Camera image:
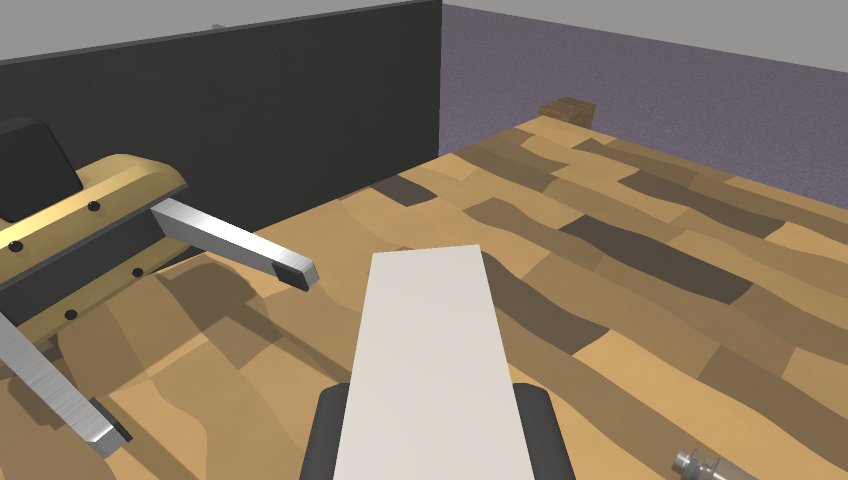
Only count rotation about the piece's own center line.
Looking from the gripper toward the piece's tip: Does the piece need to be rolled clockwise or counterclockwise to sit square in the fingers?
clockwise
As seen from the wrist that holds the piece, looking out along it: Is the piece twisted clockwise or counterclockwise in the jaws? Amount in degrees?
counterclockwise, 5°
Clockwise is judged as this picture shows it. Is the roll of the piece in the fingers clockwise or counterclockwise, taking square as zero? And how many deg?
counterclockwise, 5°
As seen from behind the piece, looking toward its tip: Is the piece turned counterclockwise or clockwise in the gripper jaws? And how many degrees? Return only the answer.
counterclockwise, 5°
